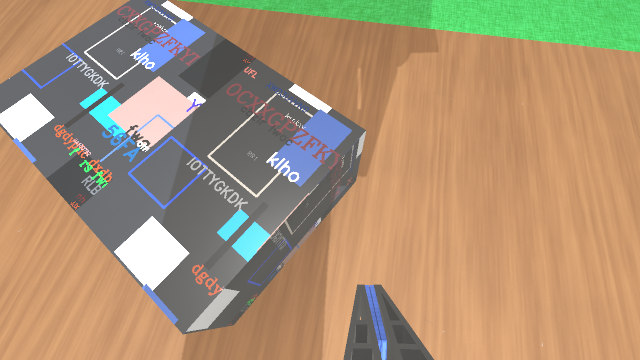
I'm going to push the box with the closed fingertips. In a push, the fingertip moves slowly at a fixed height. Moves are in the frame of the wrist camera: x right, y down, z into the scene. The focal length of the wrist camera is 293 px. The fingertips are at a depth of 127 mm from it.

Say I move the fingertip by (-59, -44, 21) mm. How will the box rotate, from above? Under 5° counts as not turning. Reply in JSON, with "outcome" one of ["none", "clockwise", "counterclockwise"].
{"outcome": "none"}

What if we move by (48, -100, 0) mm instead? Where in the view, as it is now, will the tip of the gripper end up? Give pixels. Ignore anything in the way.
(480, 64)

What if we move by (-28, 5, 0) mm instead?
(303, 307)

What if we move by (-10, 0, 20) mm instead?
(342, 279)

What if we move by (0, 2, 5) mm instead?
(366, 295)
